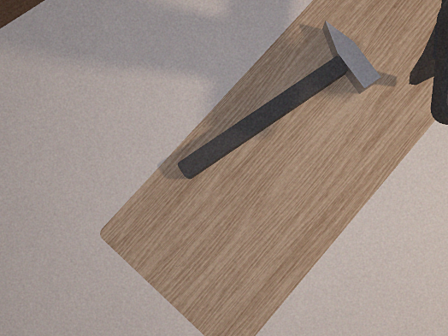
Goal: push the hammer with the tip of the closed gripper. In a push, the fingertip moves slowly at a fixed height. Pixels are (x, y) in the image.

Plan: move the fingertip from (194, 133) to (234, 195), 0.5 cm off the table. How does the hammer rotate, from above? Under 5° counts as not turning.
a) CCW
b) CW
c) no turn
a
